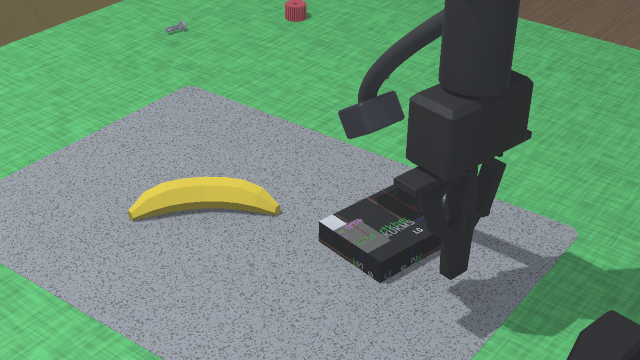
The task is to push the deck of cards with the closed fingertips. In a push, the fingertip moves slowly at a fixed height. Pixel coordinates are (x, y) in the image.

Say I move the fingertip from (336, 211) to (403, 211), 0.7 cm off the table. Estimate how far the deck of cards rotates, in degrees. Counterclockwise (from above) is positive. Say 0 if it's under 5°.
-21
